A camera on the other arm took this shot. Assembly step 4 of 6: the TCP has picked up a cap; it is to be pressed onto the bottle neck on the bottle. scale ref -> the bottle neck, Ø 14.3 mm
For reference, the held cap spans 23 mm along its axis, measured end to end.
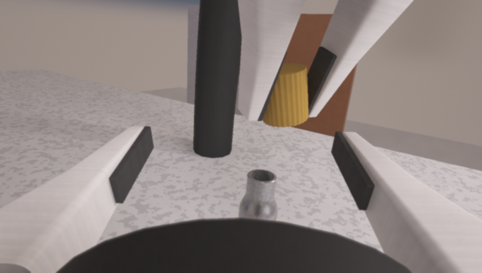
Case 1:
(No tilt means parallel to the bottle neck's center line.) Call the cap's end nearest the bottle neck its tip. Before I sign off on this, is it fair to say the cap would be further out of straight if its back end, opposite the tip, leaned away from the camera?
No
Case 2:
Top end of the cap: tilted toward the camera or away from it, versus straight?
Toward
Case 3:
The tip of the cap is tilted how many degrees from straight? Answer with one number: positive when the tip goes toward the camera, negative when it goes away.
-10°
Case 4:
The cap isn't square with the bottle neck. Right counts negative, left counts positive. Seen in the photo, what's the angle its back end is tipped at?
11°
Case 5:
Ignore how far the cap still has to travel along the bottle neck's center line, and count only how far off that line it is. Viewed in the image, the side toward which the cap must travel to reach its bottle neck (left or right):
Left
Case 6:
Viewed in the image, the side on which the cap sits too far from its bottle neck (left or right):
Right
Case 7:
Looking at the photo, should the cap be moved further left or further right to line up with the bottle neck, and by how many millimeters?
Further left, 7.5 mm
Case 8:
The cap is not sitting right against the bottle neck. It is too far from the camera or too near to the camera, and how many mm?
Too far from the camera, by 4.5 mm.
